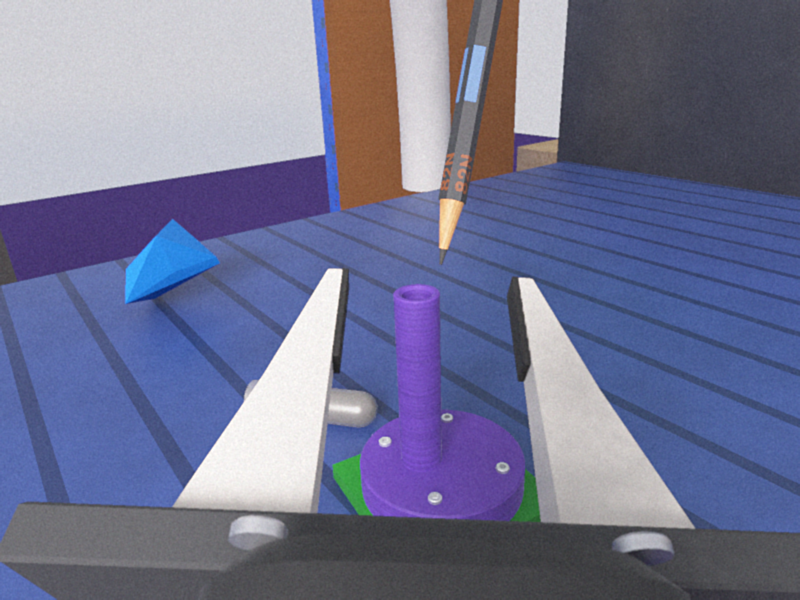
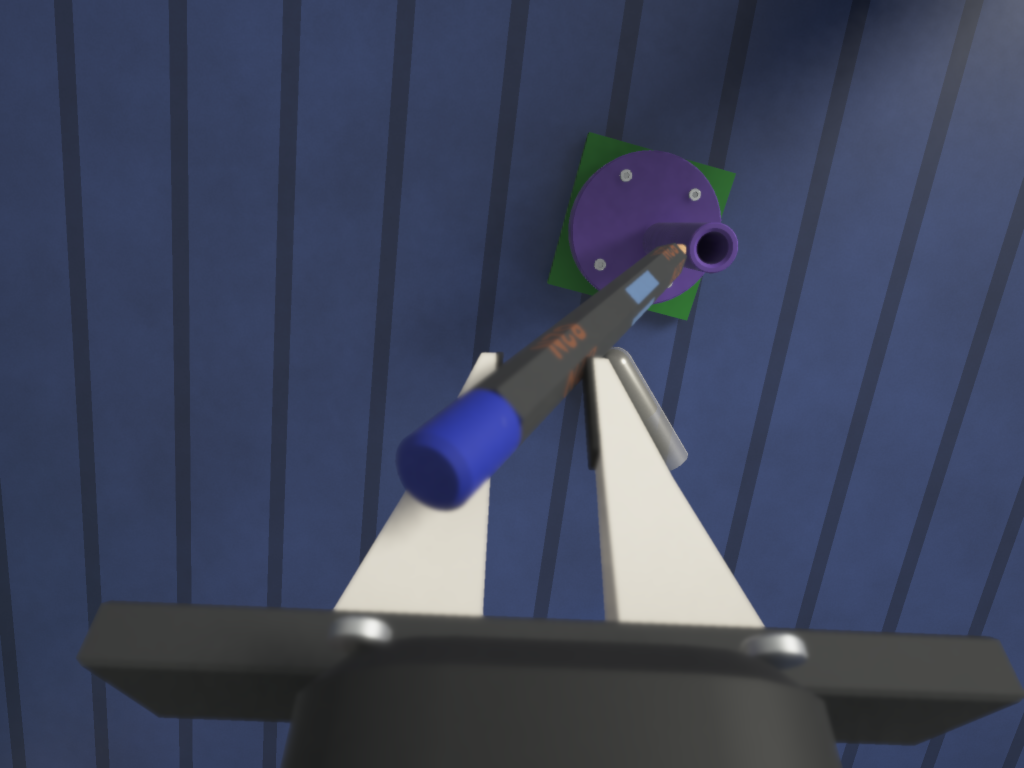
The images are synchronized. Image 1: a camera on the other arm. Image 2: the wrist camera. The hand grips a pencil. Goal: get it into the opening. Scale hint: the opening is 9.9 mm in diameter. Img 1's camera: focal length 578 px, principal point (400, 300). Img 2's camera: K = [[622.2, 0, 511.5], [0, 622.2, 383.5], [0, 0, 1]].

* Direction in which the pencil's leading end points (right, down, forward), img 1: [-0.18, 0.98, 0.01]
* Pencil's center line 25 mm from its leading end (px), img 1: (454, 190)
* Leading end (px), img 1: (440, 264)
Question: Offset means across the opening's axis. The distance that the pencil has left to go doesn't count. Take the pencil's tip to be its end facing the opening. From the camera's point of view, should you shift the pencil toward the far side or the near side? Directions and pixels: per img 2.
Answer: The far side
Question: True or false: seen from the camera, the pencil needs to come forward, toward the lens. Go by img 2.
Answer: False
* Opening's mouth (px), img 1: (416, 292)
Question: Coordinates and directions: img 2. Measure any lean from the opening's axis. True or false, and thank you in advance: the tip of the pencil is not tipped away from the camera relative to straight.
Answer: False
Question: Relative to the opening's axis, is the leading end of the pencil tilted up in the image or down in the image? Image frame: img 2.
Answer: Up
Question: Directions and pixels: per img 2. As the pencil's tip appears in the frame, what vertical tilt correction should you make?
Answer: Tip tilted down
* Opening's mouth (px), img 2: (713, 248)
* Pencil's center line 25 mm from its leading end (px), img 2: (666, 262)
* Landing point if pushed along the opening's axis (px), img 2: (678, 245)
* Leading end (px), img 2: (684, 246)
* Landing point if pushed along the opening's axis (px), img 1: (440, 283)
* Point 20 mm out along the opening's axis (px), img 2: (736, 251)
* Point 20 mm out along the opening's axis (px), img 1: (414, 234)
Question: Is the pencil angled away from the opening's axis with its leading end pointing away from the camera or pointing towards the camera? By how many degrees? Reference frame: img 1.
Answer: 24° towards
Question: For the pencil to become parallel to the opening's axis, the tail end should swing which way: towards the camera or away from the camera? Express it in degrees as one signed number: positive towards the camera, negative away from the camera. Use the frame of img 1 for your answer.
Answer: 24
